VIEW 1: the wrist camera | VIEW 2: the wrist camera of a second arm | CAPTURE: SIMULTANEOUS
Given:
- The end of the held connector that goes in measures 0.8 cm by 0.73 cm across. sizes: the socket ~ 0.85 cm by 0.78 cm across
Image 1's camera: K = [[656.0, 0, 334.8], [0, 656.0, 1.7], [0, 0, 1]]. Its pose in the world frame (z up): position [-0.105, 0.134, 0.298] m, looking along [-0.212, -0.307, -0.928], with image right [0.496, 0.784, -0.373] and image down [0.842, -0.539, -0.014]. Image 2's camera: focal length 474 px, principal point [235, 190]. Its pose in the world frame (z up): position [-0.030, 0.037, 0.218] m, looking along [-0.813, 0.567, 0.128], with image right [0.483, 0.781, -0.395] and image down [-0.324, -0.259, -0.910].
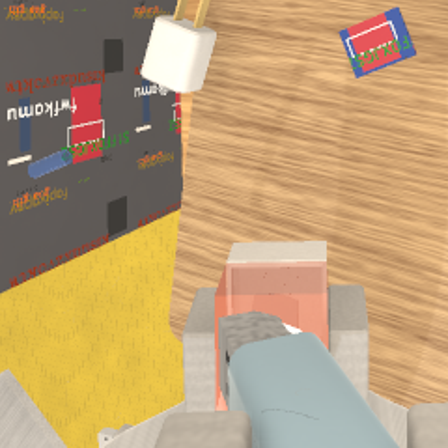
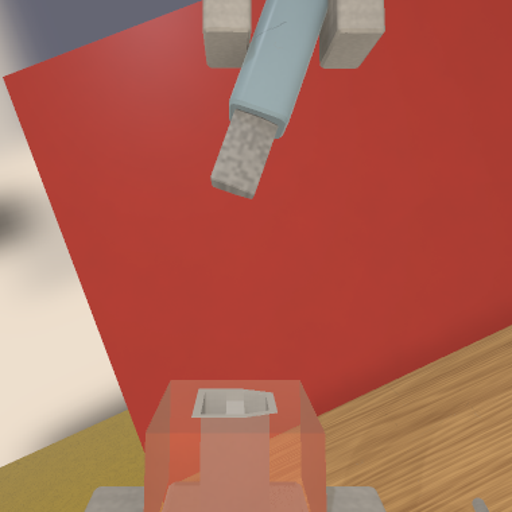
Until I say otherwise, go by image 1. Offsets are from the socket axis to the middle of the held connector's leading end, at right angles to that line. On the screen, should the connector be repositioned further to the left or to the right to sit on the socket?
It should be repositioned further to the right.
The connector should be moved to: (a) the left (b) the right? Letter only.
b
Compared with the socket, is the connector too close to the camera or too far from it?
Too close
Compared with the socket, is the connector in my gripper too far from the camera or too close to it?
It's too close to the camera.
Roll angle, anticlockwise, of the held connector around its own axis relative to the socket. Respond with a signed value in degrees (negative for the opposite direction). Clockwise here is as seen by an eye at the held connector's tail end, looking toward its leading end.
1
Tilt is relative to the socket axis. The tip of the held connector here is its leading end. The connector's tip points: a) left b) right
a
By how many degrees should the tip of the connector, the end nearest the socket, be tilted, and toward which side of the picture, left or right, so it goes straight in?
19° to the right
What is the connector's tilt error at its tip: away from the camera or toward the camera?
The tip is off by 5° away from the camera.
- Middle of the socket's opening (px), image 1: [271, 352]
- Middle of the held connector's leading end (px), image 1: [249, 344]
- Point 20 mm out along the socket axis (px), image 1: [260, 435]
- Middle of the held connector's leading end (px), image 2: [232, 190]
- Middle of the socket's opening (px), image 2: [235, 402]
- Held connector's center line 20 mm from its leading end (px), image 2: [271, 78]
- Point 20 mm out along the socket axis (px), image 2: [235, 236]
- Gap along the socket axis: 27.8 mm
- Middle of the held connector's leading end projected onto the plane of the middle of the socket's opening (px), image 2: [231, 368]
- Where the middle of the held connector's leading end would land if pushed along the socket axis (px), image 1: [267, 254]
